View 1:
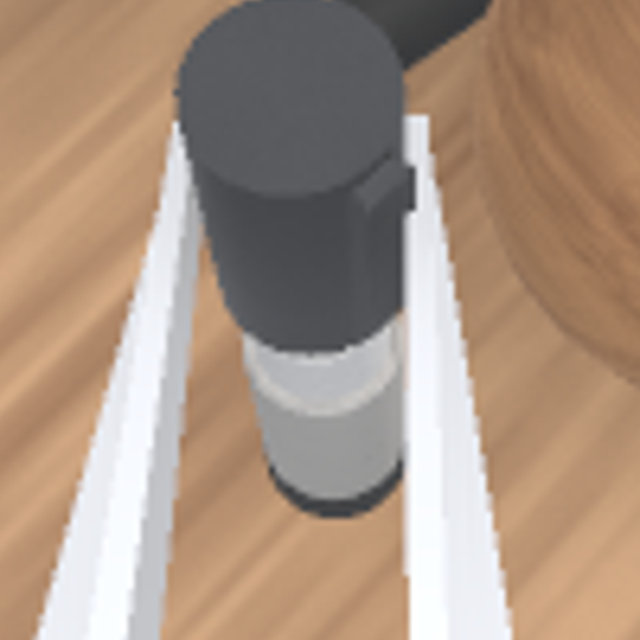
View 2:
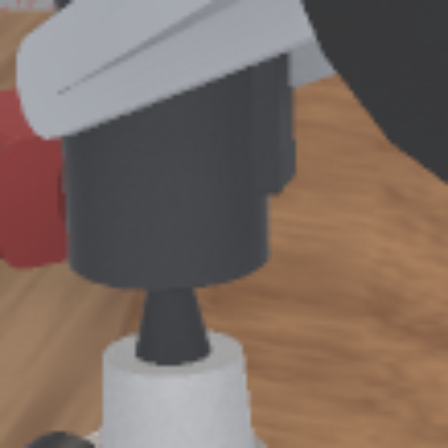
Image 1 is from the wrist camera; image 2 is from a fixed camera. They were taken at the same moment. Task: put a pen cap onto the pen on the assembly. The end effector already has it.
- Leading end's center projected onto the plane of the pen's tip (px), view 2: (170, 285)
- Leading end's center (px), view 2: (169, 259)
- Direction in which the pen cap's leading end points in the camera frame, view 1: [-0.01, 0.42, 0.91]
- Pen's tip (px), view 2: (170, 285)
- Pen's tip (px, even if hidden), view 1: (314, 277)
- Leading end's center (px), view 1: (313, 267)
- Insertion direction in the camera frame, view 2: [0.05, 0.96, 0.27]
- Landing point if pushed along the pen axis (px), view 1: (314, 277)
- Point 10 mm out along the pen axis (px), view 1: (309, 237)
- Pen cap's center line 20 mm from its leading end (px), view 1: (301, 180)
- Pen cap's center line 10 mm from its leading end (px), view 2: (164, 156)
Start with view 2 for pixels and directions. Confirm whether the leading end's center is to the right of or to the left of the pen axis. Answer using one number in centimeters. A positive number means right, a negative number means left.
0.00
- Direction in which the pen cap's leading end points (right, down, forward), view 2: [0.05, 0.96, 0.27]
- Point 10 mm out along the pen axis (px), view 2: (165, 182)
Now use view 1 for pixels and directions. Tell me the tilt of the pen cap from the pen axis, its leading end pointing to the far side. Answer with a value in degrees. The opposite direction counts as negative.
0
